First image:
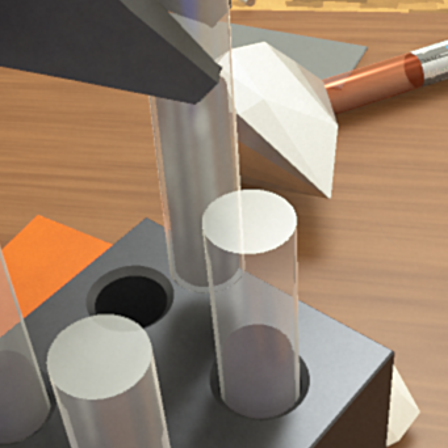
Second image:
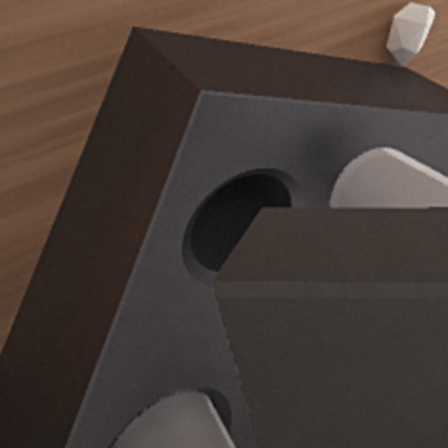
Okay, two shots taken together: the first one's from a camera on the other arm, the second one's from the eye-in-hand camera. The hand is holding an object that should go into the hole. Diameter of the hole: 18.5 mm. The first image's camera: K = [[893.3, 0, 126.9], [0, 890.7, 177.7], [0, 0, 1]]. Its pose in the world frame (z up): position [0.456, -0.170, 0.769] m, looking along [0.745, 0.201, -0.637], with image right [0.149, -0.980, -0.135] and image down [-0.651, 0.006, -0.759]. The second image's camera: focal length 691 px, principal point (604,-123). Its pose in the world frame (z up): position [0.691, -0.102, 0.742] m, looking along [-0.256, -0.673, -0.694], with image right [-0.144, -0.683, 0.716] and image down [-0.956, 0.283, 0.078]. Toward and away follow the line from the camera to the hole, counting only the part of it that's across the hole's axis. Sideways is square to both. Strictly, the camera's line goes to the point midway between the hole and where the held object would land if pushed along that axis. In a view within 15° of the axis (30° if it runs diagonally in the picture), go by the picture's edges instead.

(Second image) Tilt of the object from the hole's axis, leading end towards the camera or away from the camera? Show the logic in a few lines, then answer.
Leading end at (371,191)
10 mm back along its center line: (394,207)
If it were straight, that would be at (396,212)
The difference has a component of 4.3 px towards the camera
At about 3.99 px/mm, that's 4.3 / 3.99 = 1.1 mm
Its tail end leans asin(1.1 / 10) = 6° that way, so its leading end points away from the camera
Final answer: Away
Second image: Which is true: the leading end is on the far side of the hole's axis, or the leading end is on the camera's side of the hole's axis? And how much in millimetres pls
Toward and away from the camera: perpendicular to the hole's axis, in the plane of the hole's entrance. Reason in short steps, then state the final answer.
The second image: leading end at (371,191), hole at (246,226)
The first image: leading end at (207,270), hole at (129,297)
Let g be the gap along the axis, d the offset away from the second image's camera, and s the offset downward in the second image
s ≈ -18.7 mm
In the second image it looks 11.4 mm out along the axis: 0.56 g + 0.83 d + 0.08 s = 11.4
In the first image it looks 2.5 mm out along the axis: 0.68 g - 0.73 d - 0.05 s = 2.5
Solving: g = 11.0 mm, d = 8.1 mm
Final answer: Far side, 8.1 mm
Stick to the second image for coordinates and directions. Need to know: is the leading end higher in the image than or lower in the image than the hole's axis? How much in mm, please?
Higher, 18.7 mm
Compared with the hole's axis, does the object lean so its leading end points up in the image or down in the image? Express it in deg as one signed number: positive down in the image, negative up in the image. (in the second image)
2
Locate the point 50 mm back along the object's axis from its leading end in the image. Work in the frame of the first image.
(190,83)
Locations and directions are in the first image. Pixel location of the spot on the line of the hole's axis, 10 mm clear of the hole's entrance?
(124,269)
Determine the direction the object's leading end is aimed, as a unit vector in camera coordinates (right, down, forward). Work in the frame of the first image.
[0.12, 0.83, 0.55]
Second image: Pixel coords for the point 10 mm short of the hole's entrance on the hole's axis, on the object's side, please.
(266,249)
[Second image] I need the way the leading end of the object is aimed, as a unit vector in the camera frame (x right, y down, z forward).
[-0.69, 0.03, 0.72]
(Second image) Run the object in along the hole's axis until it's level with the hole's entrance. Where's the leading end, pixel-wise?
(346,171)
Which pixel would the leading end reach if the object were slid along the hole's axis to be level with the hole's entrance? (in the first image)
(211,302)
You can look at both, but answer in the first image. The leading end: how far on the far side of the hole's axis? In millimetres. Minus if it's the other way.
-5.7
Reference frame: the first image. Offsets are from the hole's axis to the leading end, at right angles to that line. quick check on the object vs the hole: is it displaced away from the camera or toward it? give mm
toward the camera, 5.7 mm
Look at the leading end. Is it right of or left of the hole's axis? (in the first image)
Right
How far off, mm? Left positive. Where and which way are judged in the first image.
-19.6 mm
